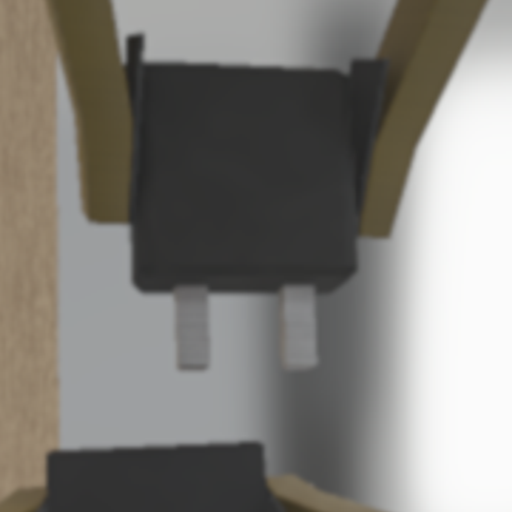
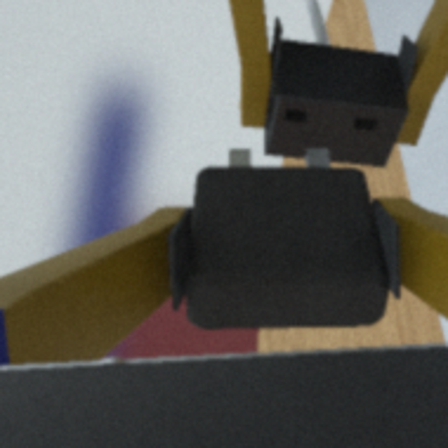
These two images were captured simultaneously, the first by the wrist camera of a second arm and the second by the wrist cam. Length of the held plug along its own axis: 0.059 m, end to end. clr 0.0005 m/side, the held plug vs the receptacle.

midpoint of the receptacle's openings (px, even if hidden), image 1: [168, 452]
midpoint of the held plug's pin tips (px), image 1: [246, 368]
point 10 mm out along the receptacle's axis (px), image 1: [166, 404]
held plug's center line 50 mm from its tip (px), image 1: [237, 125]
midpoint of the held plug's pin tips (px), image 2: [278, 153]
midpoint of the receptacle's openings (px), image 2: [331, 120]
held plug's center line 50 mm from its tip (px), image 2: [286, 278]
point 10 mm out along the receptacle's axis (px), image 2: [333, 143]
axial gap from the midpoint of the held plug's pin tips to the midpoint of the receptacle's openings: 1.68 cm
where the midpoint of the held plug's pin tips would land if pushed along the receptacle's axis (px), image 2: [277, 113]
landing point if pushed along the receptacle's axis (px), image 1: [252, 448]

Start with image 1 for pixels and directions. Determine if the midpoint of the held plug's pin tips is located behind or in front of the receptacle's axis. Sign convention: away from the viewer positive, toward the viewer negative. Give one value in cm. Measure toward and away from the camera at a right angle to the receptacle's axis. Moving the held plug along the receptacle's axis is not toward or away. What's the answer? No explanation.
+0.12

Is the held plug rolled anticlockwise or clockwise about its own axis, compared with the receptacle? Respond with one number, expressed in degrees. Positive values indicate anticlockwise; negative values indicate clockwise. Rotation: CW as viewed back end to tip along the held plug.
+7.4

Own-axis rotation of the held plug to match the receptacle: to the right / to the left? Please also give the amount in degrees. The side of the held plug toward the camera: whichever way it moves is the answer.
left, 7.4°

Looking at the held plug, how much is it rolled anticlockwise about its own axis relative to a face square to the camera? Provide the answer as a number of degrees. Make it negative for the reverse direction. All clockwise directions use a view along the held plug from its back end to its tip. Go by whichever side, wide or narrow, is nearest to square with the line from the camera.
+14.1

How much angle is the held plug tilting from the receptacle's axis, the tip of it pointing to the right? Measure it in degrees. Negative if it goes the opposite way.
-1.3

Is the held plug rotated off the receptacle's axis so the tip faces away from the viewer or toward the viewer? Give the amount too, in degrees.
away, 10.9°

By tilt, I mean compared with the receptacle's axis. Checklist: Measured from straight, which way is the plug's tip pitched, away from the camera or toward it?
The tip is pitched 10.9° away from the camera.

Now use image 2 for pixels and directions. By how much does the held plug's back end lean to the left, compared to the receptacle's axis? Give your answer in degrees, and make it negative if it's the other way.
-2.0

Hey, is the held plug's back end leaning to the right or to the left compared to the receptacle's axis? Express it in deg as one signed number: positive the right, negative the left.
+2.0
